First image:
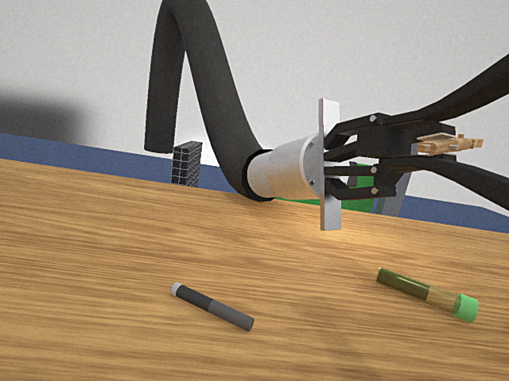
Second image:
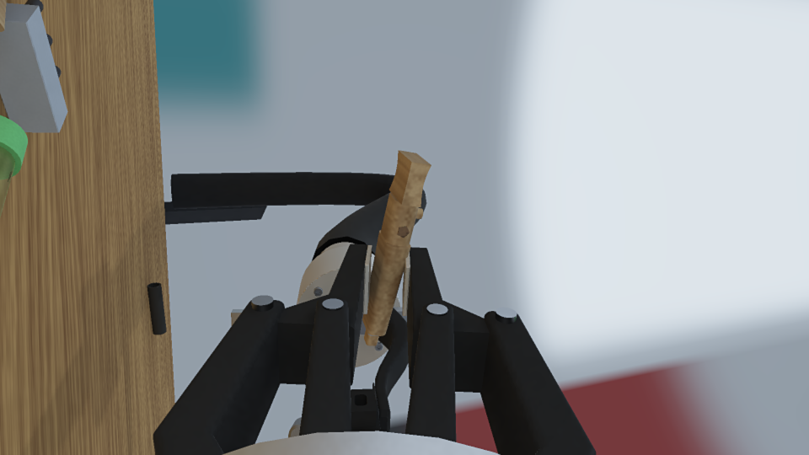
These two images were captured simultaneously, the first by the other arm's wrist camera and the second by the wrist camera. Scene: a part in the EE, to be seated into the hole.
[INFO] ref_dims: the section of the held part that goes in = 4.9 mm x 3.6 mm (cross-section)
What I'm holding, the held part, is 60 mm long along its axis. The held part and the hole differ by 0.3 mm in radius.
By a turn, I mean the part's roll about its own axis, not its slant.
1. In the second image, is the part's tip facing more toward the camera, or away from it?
Away

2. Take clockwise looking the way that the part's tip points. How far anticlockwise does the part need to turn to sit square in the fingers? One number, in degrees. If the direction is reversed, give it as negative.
-17

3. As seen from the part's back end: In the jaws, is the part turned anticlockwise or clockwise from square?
Anticlockwise
